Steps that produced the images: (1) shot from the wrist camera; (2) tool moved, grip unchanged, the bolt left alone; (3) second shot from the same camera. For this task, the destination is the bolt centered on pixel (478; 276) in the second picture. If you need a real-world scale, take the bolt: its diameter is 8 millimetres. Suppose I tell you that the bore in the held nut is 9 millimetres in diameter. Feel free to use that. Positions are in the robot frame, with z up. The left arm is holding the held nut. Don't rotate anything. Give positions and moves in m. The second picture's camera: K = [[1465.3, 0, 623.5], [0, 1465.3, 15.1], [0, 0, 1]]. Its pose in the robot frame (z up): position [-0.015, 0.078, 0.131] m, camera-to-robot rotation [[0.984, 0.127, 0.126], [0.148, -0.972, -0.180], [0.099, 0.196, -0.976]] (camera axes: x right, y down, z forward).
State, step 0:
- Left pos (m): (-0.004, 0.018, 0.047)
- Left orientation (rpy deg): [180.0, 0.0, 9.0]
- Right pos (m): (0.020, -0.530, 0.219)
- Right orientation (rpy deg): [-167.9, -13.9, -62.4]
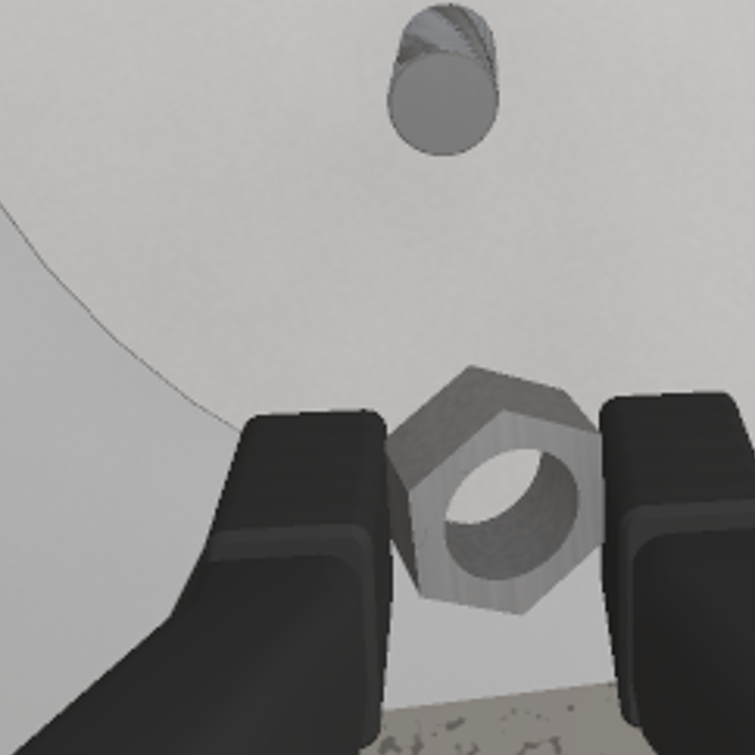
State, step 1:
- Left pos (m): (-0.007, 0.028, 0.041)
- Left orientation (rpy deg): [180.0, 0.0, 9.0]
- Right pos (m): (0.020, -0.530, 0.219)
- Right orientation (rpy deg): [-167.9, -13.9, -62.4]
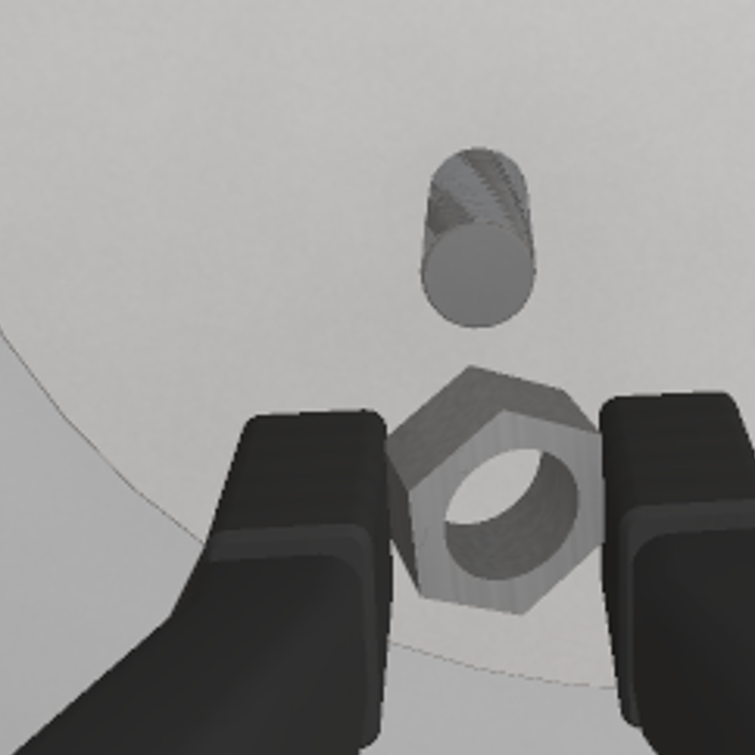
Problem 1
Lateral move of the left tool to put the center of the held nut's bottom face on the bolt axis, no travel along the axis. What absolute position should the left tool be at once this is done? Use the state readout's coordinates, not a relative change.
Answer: (-0.009, 0.040, 0.041)
